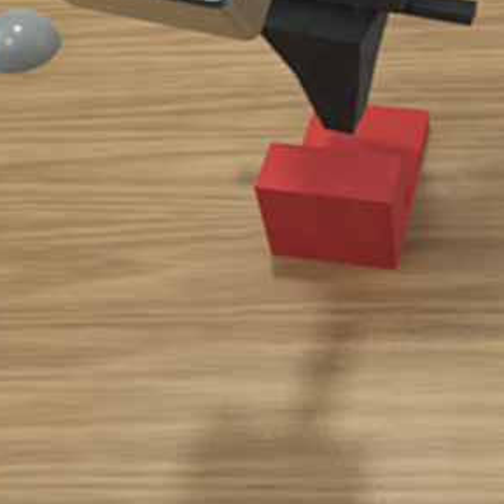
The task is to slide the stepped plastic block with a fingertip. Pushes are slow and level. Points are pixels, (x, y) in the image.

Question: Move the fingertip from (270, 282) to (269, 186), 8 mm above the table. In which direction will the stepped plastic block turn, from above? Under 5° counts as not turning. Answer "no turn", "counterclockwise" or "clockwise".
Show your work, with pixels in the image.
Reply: In the image, it goes mostly up.
The center of mass is at (344, 187). Projected to the push's height, it's at (346, 200).
The push's line passes left of the center of mass.
Pushing up, left of the center of mass, turns it clockwise.
Answer: clockwise
